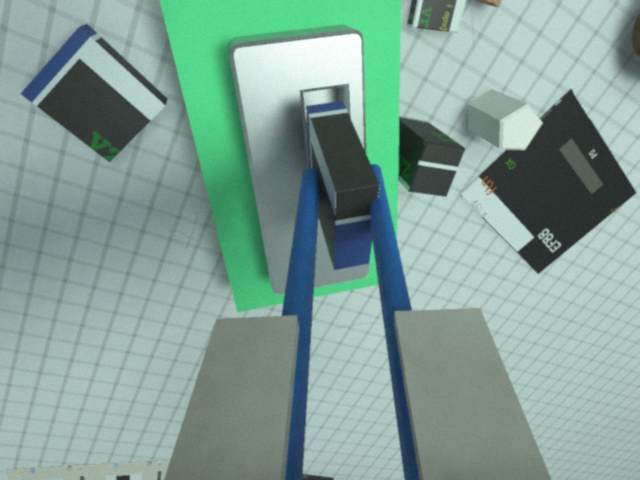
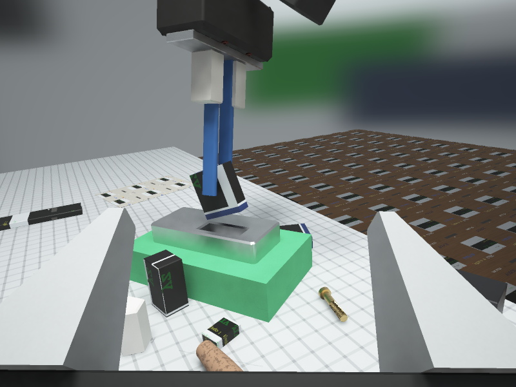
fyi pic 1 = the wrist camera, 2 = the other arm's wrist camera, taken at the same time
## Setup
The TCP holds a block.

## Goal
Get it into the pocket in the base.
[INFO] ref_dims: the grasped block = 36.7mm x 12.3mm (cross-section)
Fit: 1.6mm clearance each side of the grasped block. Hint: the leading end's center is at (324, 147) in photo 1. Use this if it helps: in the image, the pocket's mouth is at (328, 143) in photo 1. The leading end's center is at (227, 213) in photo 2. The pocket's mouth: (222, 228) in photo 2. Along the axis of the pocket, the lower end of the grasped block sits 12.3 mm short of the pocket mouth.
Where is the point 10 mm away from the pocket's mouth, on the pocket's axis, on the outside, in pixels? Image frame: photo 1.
(334, 152)

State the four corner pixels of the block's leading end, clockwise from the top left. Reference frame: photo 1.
(306, 105), (342, 100), (340, 182), (309, 187)

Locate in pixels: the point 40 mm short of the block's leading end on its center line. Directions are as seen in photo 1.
(354, 231)

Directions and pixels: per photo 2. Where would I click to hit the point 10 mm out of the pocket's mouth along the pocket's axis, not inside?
(221, 217)

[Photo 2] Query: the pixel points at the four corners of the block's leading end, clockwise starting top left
(207, 220), (215, 214), (248, 206), (240, 211)

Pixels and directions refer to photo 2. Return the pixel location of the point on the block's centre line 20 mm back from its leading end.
(218, 191)

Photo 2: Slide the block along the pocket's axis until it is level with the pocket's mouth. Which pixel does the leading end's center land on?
(228, 227)

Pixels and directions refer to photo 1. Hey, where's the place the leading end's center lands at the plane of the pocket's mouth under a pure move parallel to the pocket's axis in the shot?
(318, 136)

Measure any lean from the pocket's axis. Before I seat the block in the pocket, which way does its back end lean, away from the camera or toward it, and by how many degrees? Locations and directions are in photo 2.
Away from the camera, by 12 degrees.

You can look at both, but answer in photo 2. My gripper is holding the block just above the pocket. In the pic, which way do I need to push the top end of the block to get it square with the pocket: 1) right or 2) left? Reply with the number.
1

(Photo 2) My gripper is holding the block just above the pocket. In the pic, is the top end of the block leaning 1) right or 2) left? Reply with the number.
2

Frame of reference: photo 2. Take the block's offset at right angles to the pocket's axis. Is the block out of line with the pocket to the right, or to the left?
right

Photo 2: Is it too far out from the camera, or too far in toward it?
Too far out from the camera, 1.3 mm.

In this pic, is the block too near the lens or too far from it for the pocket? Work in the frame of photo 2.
Too far

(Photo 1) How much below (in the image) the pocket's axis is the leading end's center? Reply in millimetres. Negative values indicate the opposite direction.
-2.9

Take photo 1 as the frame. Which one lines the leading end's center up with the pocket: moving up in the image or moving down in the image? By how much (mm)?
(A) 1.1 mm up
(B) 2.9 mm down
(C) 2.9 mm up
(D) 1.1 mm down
B

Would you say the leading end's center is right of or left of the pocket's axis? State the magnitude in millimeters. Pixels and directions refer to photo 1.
Left, 4.3 mm
